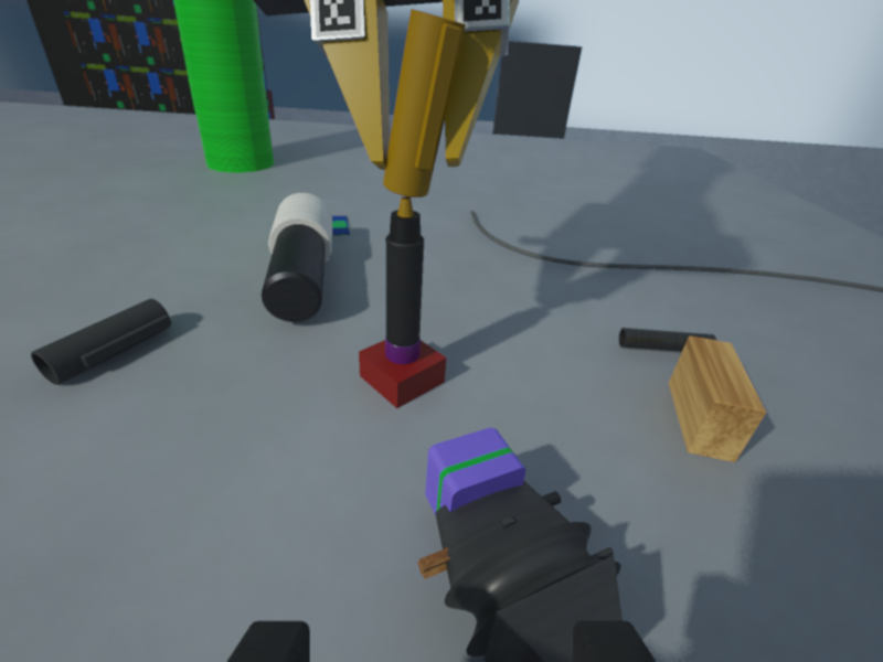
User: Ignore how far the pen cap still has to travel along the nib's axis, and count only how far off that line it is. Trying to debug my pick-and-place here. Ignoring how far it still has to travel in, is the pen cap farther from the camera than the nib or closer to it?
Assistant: Farther
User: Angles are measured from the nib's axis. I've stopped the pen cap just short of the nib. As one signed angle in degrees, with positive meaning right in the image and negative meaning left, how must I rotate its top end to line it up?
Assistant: -9.5°
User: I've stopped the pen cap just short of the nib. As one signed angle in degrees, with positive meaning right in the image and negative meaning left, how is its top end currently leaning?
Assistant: 9.5°
